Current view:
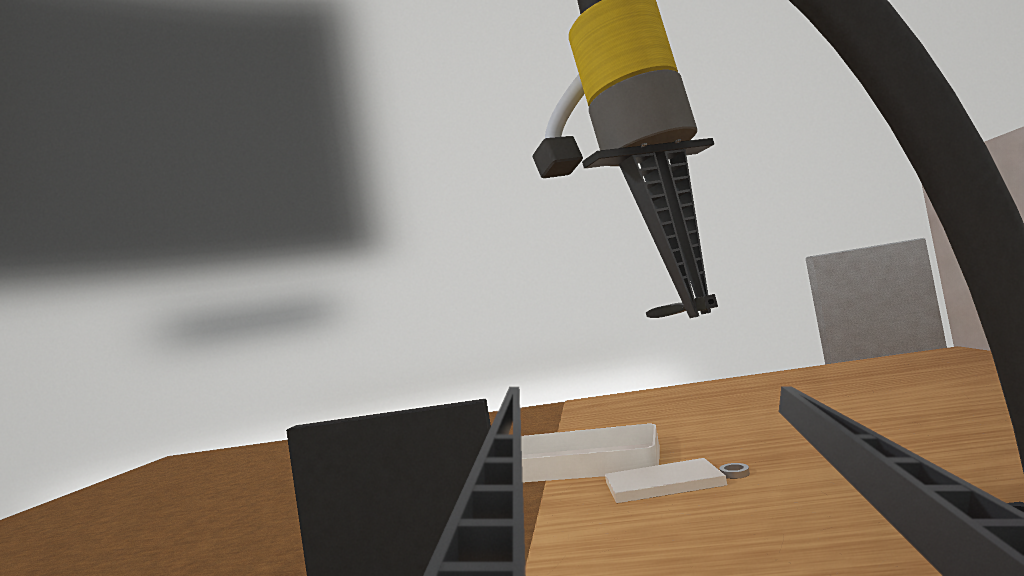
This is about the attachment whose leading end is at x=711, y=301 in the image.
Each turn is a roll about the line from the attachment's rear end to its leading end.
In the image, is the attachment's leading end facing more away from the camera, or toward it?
Toward
